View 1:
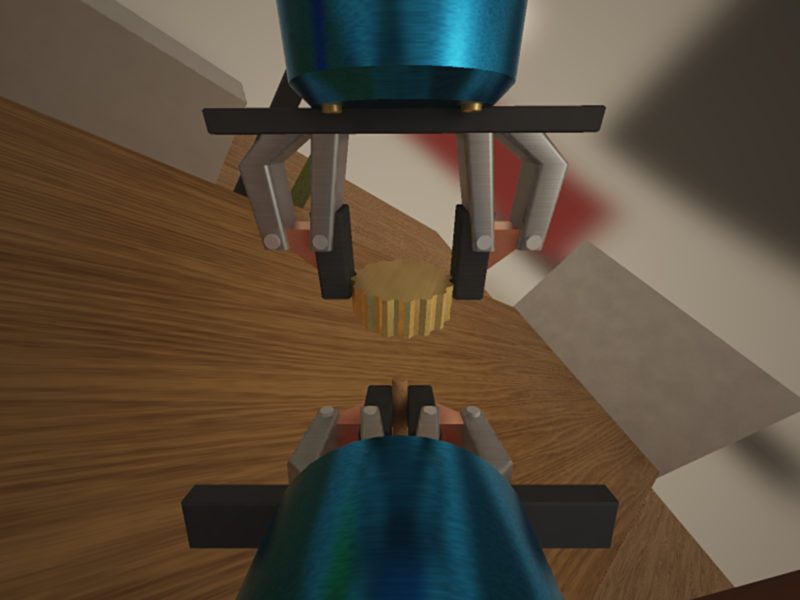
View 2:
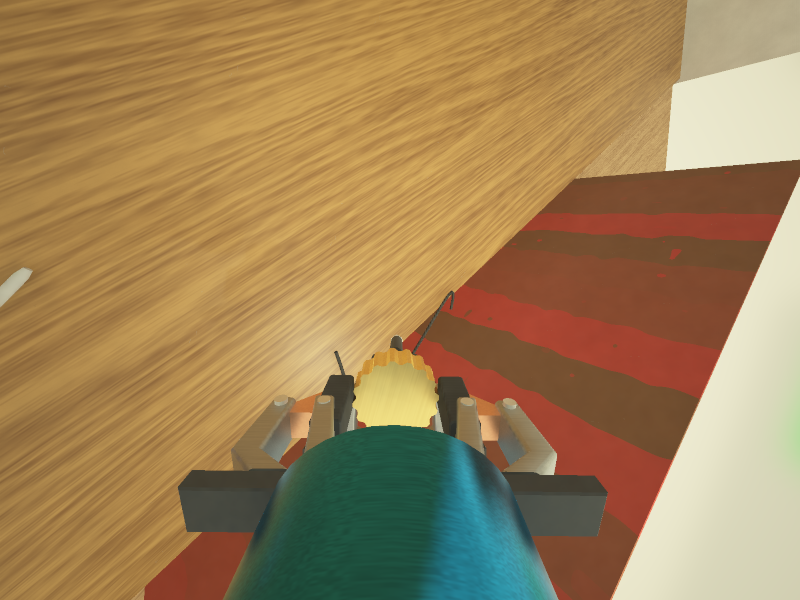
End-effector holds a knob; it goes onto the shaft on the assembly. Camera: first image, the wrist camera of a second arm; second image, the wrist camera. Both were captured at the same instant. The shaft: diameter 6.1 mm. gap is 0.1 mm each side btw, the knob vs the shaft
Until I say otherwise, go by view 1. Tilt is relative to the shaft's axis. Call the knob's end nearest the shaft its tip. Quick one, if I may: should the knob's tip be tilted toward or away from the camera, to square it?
Toward

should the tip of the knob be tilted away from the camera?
no

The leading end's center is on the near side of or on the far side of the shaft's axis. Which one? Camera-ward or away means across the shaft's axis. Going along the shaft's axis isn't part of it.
Far side

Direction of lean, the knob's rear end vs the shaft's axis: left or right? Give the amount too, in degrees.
1° right

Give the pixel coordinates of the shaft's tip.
[399, 378]

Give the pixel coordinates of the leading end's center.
[401, 310]

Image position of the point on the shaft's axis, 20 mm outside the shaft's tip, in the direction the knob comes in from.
[399, 329]

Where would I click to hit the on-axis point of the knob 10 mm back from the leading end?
[402, 286]

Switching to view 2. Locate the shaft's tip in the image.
[394, 373]

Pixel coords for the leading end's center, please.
[395, 384]

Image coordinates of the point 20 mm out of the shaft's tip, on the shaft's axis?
[393, 383]

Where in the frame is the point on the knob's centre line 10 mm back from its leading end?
[395, 396]

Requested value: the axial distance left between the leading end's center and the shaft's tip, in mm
27.0

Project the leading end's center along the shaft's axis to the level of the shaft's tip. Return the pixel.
[396, 370]

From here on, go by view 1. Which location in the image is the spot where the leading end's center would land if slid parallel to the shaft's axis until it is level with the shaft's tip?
[401, 376]
